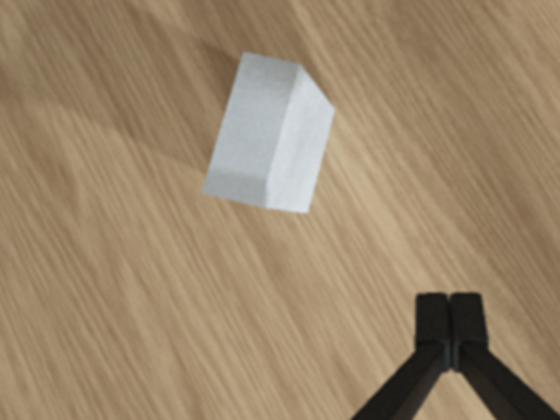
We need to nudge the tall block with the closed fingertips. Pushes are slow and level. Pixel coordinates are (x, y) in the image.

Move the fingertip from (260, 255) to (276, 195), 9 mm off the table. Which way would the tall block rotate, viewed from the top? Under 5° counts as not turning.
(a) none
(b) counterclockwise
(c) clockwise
a
